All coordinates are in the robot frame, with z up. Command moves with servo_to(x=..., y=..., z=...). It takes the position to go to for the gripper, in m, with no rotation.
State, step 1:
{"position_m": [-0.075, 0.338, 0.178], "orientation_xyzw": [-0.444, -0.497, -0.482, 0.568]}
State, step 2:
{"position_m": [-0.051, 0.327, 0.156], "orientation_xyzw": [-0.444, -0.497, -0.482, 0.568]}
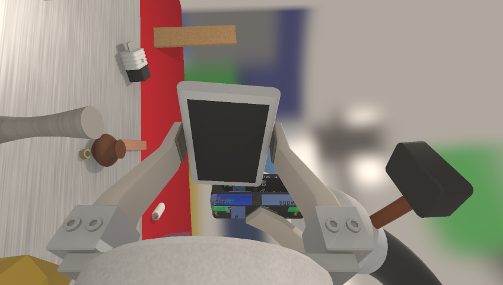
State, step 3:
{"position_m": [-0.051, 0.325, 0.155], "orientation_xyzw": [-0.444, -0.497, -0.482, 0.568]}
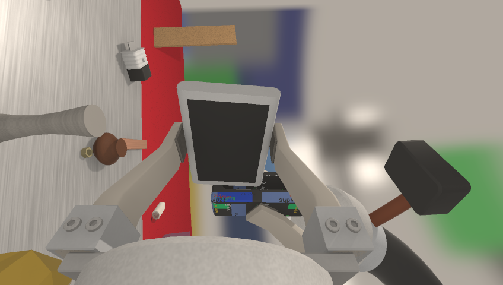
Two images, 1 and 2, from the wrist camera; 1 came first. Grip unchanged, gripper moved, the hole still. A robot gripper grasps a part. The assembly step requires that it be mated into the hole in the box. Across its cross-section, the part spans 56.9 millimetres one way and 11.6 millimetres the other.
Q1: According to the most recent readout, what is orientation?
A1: [-0.444, -0.497, -0.482, 0.568]

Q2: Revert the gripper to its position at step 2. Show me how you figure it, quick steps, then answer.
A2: Now at [-0.051, 0.325, 0.155]
Move by [0.000, 0.002, 0.001]
x: -0.051 + 0.000 = -0.051
y: 0.325 + 0.002 = 0.327
z: 0.155 + 0.001 = 0.156
Final answer: servo_to(x=-0.051, y=0.327, z=0.156)

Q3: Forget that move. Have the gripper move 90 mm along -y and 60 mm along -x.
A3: servo_to(x=-0.111, y=0.235, z=0.155)
